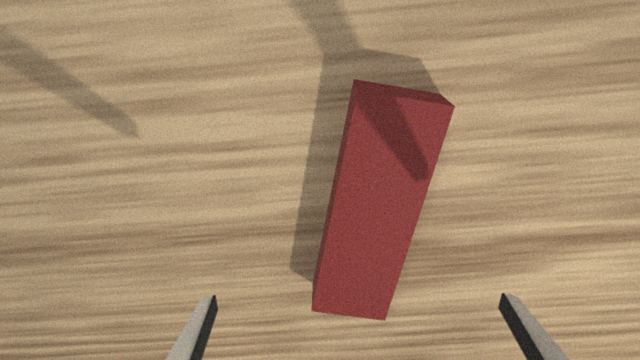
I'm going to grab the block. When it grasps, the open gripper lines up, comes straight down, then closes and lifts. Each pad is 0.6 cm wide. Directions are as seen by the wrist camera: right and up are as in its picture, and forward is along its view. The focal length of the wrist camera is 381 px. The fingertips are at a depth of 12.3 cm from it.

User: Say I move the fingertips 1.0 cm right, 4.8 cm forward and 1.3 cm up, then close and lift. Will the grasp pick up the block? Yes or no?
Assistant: Yes
